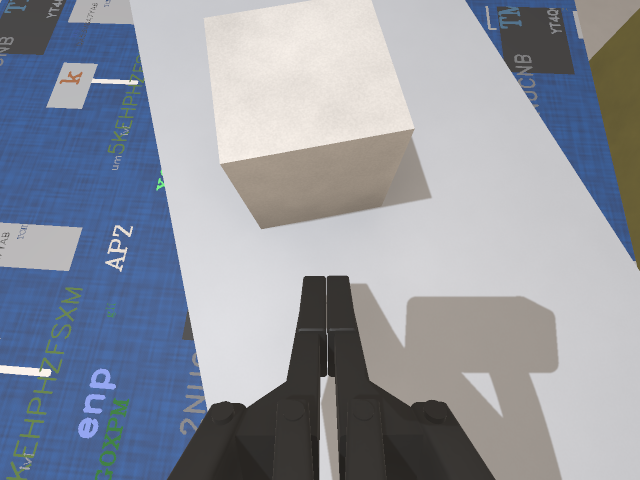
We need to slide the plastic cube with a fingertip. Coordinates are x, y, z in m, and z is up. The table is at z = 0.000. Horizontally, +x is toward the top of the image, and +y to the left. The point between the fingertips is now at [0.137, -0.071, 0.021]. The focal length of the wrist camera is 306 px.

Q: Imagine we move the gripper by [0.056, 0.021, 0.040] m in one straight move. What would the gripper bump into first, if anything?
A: The plastic cube

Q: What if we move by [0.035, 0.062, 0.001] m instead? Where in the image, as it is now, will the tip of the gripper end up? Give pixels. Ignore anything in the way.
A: [186, 217]
